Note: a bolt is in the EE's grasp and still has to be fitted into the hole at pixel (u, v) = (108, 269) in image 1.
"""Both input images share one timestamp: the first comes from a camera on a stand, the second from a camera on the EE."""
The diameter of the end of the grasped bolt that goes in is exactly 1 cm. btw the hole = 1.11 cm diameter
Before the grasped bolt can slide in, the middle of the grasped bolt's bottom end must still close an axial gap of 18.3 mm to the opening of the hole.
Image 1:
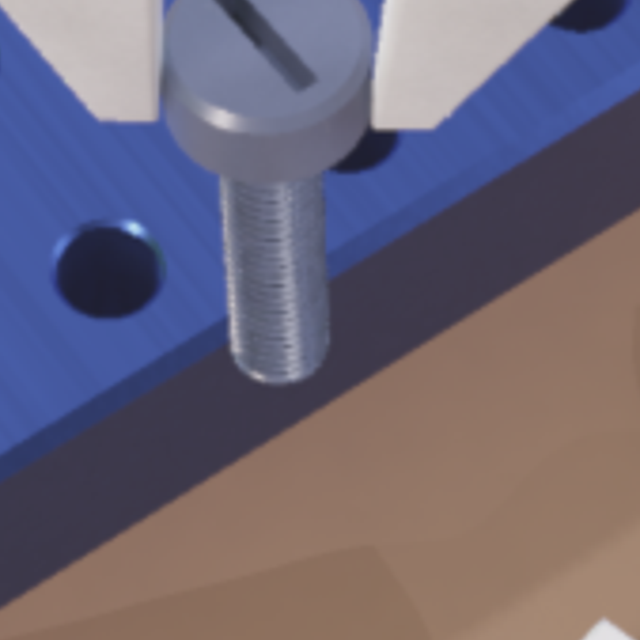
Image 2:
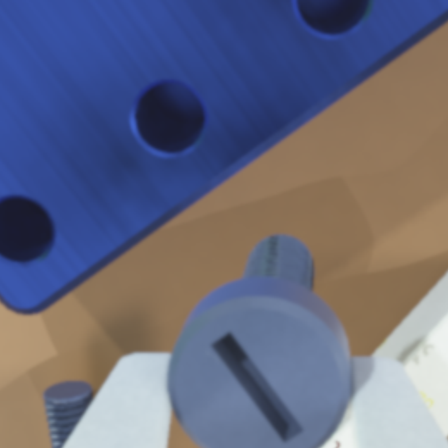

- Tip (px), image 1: x=279, y=343
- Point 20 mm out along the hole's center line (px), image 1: x=107, y=171
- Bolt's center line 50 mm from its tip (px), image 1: x=265, y=47
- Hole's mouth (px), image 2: x=169, y=119
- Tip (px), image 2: x=281, y=265
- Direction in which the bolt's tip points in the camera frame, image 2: [0.07, -0.30, 0.95]
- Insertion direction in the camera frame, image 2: [0.02, -0.35, 0.94]
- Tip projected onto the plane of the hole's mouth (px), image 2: x=279, y=232
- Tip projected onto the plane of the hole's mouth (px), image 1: x=273, y=428
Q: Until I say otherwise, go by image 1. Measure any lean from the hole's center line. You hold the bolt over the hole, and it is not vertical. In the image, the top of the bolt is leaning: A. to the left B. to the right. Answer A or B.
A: A
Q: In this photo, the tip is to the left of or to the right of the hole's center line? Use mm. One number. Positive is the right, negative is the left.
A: 18
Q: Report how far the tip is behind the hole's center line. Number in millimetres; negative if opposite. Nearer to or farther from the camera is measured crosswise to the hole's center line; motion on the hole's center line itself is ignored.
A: -18
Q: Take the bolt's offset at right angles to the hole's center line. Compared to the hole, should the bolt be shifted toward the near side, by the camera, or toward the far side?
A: Toward the far side, 18 mm.
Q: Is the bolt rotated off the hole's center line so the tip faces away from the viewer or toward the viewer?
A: Toward
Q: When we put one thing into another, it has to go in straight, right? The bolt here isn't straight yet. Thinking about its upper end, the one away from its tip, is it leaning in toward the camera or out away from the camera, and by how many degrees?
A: Out away from the camera, 3 degrees.
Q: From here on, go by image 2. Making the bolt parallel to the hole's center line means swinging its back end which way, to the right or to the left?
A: Right
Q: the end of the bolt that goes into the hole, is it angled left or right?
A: right
